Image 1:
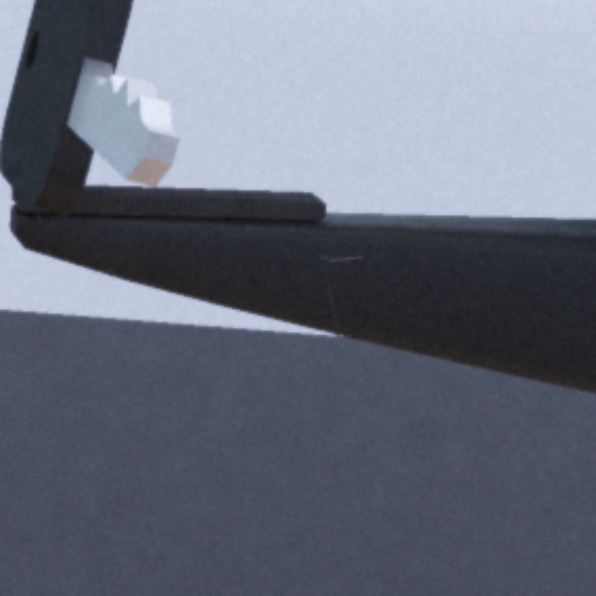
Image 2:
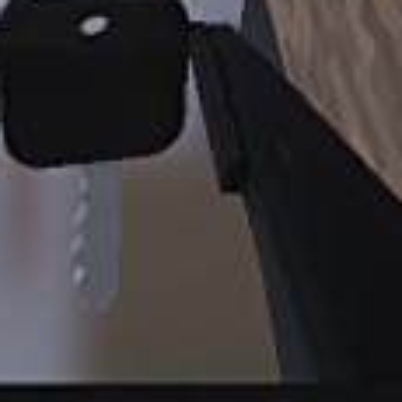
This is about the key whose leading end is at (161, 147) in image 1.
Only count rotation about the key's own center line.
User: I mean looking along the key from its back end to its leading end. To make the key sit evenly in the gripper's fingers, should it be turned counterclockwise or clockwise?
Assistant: clockwise
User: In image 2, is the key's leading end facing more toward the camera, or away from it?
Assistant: away
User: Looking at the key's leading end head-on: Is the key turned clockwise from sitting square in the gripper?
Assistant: yes
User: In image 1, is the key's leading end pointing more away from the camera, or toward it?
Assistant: toward
